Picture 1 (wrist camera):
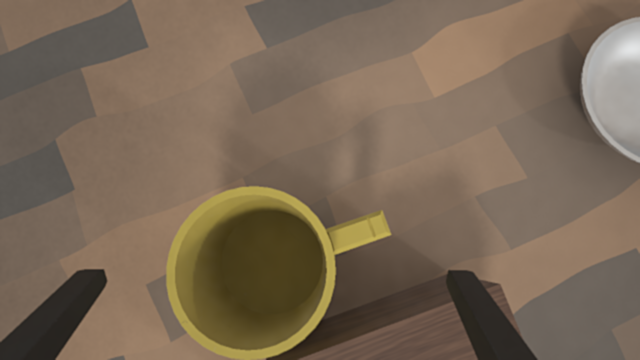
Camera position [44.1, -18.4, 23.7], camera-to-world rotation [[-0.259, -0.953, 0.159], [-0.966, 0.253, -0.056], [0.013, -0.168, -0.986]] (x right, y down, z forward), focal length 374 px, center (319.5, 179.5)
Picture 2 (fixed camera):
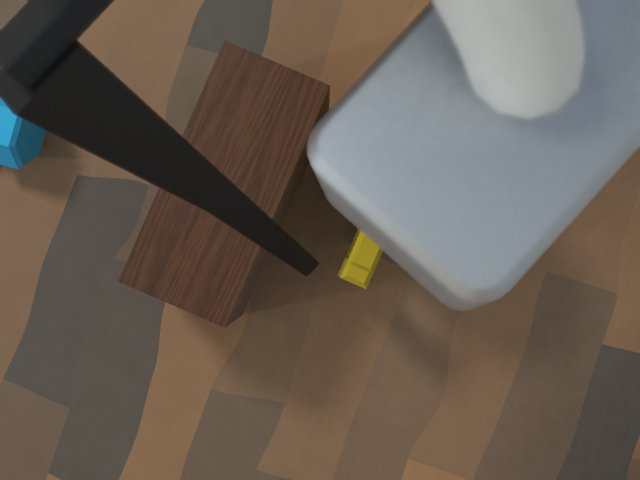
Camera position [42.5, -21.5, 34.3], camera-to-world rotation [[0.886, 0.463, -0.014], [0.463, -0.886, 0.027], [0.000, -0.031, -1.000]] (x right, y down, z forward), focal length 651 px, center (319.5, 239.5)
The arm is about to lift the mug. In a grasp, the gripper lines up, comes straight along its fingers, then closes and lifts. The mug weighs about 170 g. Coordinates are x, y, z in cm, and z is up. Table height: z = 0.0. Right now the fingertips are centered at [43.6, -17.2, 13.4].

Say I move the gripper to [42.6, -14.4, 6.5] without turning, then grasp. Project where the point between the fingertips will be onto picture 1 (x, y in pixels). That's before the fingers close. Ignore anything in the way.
[236, 300]

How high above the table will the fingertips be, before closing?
6.5 cm

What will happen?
It's held firmly, and lifts cleanly.

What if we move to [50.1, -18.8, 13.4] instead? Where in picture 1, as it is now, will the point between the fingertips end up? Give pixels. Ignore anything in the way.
[278, 43]

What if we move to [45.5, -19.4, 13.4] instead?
[338, 183]

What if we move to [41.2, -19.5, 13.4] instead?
[385, 342]

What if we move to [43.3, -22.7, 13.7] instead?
[480, 230]

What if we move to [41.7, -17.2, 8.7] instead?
[301, 313]

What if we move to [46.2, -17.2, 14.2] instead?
[249, 177]

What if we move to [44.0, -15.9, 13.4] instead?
[227, 271]
